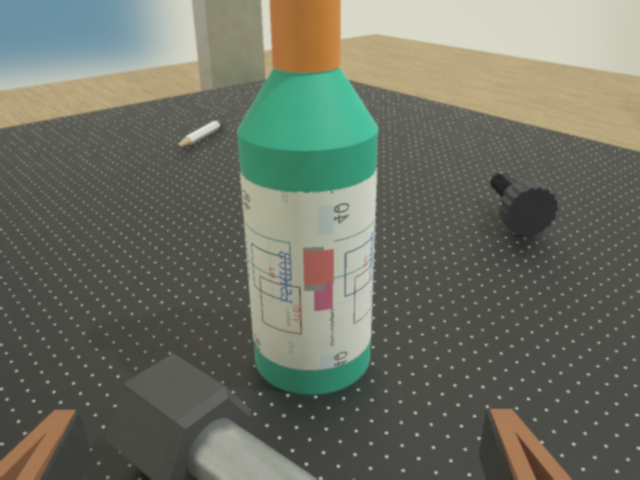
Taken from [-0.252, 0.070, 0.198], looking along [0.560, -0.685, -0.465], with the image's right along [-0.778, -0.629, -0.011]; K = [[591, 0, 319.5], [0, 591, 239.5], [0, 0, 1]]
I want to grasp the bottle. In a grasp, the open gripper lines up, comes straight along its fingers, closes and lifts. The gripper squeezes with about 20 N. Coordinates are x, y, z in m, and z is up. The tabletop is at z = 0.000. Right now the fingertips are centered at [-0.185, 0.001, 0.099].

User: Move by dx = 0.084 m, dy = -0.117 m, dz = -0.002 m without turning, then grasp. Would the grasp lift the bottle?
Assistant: Yes

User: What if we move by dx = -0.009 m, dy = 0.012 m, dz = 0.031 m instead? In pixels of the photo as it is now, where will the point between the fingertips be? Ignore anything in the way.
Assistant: [270, 370]

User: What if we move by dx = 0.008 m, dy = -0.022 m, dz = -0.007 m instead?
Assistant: [317, 387]

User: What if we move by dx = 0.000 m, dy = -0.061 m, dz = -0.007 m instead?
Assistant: [421, 328]
